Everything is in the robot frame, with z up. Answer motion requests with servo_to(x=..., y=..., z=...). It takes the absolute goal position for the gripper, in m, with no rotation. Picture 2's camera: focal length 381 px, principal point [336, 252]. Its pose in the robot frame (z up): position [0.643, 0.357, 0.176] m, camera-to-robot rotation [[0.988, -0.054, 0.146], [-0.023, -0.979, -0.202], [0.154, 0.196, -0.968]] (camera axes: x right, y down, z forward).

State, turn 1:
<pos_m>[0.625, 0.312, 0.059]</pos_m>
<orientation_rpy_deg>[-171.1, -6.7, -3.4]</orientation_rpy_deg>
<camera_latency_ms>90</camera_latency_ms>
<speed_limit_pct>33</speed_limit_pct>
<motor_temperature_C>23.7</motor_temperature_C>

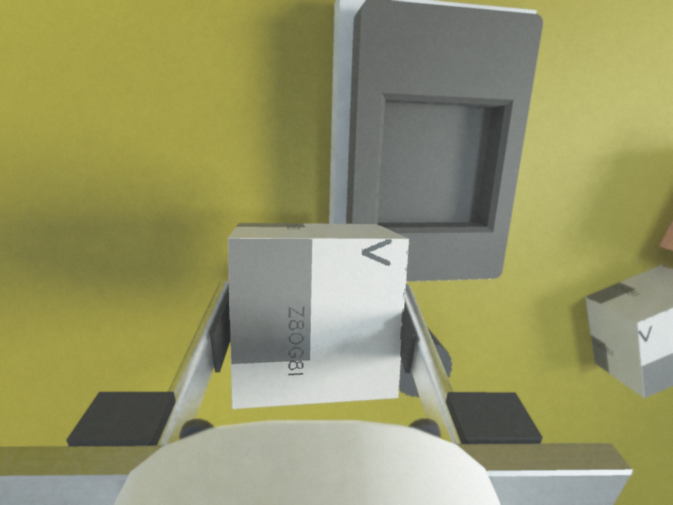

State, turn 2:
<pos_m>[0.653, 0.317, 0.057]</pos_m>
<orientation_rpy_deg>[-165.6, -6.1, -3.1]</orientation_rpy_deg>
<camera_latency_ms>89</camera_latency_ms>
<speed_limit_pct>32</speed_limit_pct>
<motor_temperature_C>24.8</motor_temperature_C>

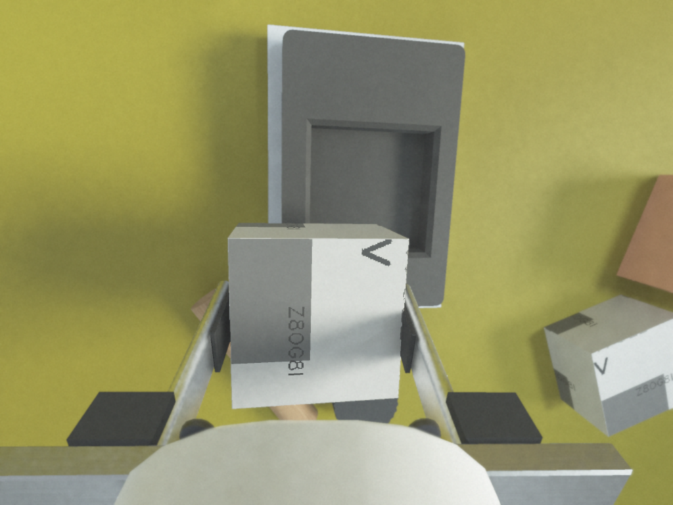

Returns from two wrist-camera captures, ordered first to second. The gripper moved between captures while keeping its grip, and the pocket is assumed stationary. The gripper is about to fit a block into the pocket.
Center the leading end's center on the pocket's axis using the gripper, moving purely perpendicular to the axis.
servo_to(x=0.681, y=0.350, z=0.057)
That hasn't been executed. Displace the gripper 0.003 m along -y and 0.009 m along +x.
servo_to(x=0.662, y=0.314, z=0.057)
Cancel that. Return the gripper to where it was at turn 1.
servo_to(x=0.625, y=0.312, z=0.059)
